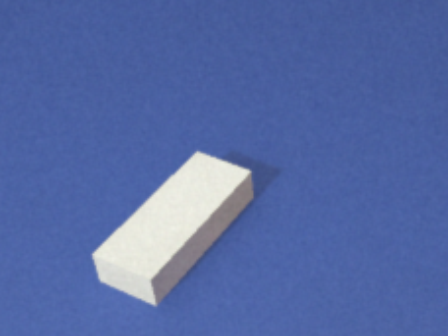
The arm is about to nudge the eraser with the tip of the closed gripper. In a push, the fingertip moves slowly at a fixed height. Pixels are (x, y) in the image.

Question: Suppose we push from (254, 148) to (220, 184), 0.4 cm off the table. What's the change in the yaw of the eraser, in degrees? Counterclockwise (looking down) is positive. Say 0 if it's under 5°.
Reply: 0
